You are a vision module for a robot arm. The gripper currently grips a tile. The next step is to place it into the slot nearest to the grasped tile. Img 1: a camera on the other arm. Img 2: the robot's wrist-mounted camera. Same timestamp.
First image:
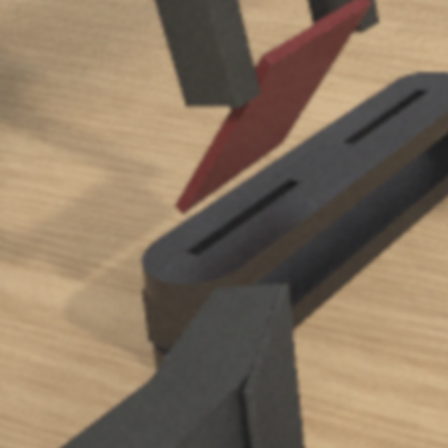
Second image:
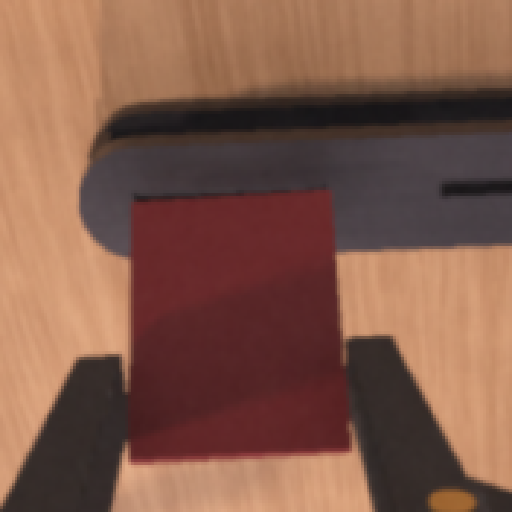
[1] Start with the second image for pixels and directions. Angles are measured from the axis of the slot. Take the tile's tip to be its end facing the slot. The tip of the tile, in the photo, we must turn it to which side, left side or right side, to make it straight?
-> right
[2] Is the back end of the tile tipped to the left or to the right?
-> right
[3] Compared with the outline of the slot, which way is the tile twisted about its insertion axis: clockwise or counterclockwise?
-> It's twisted counterclockwise.
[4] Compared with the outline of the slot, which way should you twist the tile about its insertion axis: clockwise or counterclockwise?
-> Twist it clockwise.
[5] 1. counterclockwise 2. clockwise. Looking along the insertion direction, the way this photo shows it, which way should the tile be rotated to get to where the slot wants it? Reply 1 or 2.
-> 2
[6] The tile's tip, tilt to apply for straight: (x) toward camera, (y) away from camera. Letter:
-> y
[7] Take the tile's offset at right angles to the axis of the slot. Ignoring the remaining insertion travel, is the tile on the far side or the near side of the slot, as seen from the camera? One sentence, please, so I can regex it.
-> It is on the near side.
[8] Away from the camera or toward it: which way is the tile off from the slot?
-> toward
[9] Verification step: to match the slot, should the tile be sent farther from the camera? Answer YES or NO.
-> YES
